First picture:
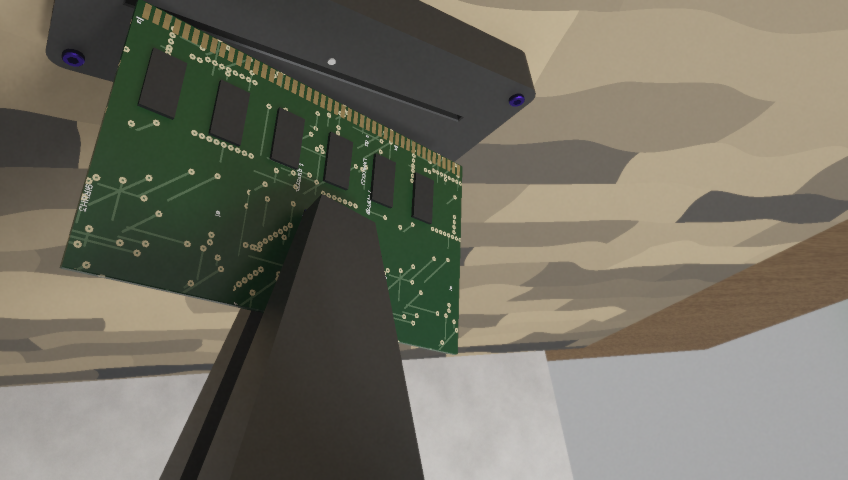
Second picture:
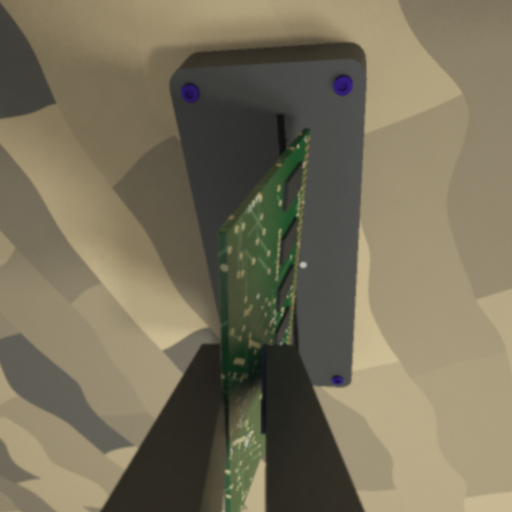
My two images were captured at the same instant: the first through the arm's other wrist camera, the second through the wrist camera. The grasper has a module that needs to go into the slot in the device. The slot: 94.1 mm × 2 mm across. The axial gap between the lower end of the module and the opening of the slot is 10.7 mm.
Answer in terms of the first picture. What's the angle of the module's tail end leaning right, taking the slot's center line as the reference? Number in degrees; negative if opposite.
-10

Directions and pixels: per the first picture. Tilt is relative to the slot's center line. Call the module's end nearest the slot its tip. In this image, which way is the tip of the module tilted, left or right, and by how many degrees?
Right, 10 degrees

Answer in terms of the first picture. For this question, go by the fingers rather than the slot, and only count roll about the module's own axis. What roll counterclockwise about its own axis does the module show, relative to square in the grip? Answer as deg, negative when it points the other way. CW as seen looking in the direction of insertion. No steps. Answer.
-1

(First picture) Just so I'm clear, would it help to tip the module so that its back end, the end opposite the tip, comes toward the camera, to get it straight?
Yes

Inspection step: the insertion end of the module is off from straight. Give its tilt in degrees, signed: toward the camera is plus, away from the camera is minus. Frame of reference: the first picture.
4°

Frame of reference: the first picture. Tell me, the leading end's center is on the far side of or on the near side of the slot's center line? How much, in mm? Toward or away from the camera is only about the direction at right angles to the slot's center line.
1.6 mm to the near side

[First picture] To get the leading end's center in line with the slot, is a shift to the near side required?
No

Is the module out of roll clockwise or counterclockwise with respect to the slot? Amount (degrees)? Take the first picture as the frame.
6 degrees clockwise

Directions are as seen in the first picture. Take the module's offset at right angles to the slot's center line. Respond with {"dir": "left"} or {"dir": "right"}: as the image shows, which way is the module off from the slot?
{"dir": "right"}

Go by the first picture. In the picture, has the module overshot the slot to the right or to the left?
It has overshot to the right.
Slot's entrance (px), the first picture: (323, 70)
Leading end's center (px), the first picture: (331, 100)
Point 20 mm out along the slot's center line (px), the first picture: (329, 134)
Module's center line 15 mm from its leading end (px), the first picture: (325, 152)
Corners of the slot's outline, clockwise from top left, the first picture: (137, 1), (457, 115), (453, 119), (135, 7)
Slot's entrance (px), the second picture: (290, 264)
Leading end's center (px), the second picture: (293, 286)
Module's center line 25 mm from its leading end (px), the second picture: (269, 337)
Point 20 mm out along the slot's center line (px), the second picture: (282, 306)
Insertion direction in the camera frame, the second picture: [0.15, -0.68, 0.72]
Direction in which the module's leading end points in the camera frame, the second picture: [0.31, -0.58, 0.76]
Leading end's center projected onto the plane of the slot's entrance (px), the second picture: (296, 265)
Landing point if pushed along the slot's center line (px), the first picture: (328, 66)
